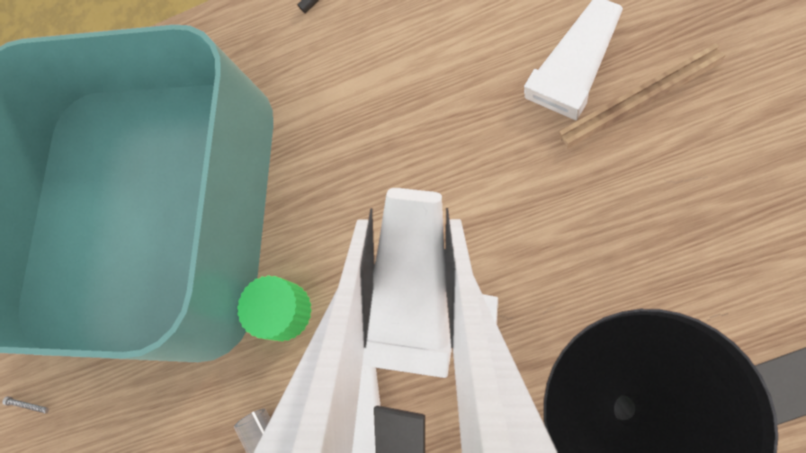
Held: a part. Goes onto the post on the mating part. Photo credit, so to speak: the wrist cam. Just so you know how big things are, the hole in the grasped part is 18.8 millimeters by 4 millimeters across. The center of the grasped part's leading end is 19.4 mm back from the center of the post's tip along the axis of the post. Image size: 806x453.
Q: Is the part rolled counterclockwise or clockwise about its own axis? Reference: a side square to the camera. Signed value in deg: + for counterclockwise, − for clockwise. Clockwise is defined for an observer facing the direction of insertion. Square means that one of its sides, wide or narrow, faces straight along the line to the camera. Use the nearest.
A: -7.2

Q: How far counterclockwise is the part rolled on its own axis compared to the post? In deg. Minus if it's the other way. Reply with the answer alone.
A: 6.1

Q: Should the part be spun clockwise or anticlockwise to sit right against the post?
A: clockwise

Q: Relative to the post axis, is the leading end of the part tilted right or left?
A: Left

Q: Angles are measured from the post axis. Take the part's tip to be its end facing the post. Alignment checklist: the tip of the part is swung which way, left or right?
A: left

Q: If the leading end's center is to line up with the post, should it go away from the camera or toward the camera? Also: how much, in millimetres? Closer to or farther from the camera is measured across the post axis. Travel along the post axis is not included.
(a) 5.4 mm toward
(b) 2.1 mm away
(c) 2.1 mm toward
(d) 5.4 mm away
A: c

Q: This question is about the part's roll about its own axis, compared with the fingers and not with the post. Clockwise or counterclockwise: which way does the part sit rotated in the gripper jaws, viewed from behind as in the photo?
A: Clockwise

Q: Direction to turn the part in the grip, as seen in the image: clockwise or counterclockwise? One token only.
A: counterclockwise

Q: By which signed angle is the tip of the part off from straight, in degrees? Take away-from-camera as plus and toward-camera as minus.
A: +4.5°

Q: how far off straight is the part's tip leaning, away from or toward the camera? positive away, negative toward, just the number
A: +4.5°
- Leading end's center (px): (405, 357)
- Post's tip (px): (399, 410)
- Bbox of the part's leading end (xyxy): [357, 338, 451, 378]
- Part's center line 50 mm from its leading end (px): (412, 217)
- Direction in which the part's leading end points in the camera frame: [-0.04, 0.87, 0.49]
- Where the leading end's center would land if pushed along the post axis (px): (405, 406)
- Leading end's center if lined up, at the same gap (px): (398, 362)
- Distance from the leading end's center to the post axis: 3.1 mm
